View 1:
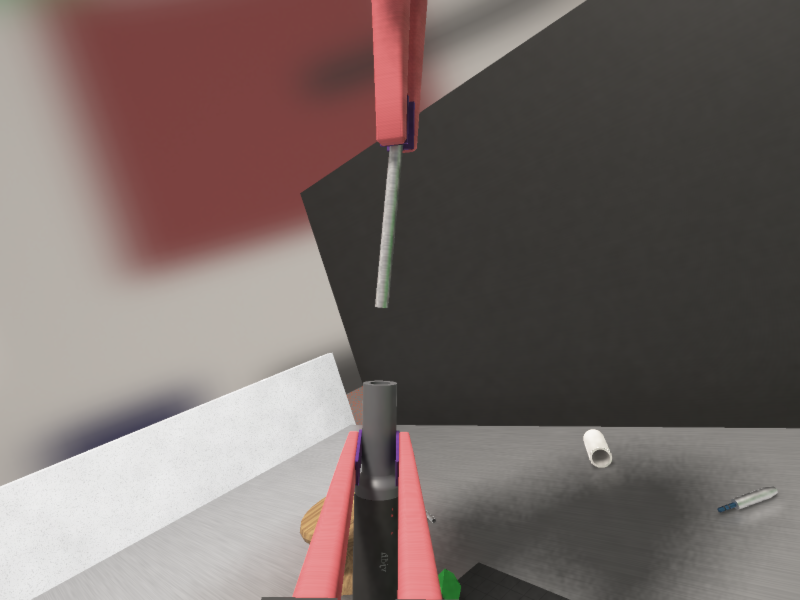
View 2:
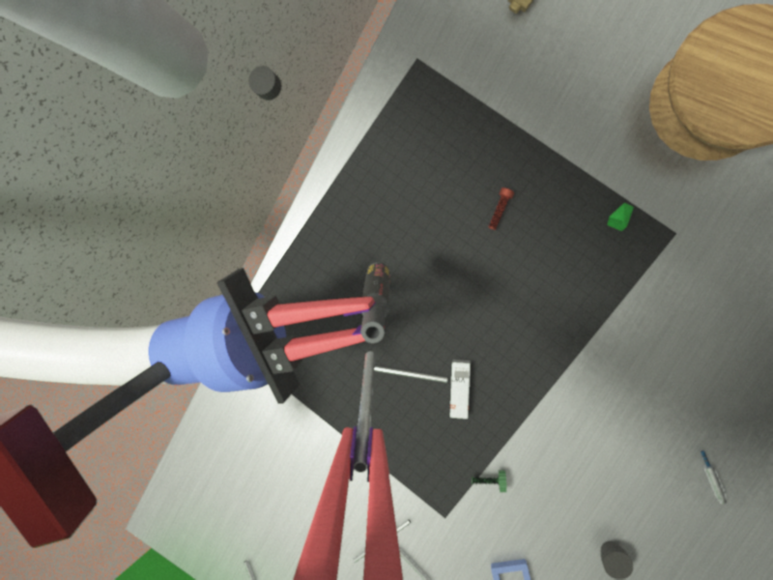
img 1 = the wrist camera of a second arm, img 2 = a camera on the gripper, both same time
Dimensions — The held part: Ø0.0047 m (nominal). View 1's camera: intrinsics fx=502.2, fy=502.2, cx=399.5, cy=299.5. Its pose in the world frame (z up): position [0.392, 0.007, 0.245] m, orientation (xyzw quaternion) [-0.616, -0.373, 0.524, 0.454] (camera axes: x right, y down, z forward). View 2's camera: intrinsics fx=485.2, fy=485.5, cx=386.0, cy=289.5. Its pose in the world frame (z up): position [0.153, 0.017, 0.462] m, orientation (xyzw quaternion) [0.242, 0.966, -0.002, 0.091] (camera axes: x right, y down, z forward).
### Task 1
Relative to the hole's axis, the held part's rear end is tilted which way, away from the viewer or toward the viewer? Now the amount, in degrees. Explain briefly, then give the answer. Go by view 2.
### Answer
If it were straight, the held part would be seen about 27° from end-on
It's seen about 32° from end-on
Its rear end leans 32 - 27 = 5° away from the viewer, so its tip points toward the viewer
Answer: Away, 5 degrees

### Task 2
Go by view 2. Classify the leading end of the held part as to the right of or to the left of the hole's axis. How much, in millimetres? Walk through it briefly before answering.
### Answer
Tip at [370, 355], hole at [372, 332]
Gap along the axis ≈ 26.8 mm
Pushed straight in, it lands at [372, 332]
Its miss has a component of 0.4 px to the right
Scale that way ≈ 1.9 px/mm
Offset = 0.4 / 1.9 = 0.2 mm
Answer: Right, 0.2 mm
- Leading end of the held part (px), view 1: [381, 307]
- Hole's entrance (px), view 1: [380, 383]
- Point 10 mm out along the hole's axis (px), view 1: [380, 354]
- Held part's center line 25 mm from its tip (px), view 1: [388, 237]
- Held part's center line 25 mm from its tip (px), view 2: [367, 386]
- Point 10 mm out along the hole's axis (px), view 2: [371, 340]
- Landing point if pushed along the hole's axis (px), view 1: [380, 383]

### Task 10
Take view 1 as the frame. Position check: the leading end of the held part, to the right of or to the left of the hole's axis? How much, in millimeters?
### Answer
Right, 0.1 mm

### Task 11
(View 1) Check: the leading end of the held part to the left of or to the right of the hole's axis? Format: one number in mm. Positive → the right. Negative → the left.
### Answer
+0.1

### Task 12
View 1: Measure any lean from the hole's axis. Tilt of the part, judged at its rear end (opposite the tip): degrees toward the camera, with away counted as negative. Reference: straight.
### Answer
2°

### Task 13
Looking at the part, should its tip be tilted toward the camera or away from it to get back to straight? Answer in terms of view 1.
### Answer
toward
